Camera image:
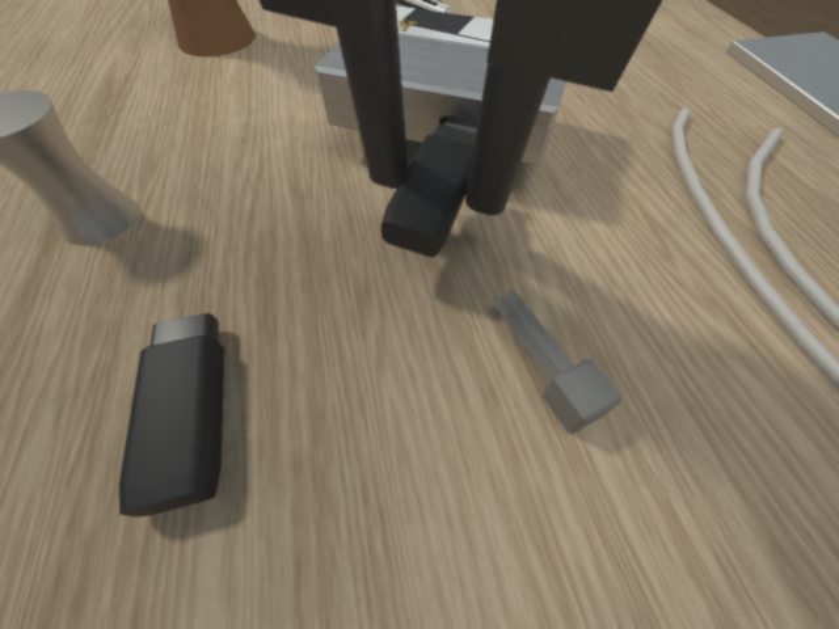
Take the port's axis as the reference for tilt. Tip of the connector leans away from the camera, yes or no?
No
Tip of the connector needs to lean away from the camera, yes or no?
Yes
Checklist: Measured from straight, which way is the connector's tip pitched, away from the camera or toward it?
The tip is pitched 2° toward the camera.
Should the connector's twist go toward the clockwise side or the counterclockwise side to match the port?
counterclockwise
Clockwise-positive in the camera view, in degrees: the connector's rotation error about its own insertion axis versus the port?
4°
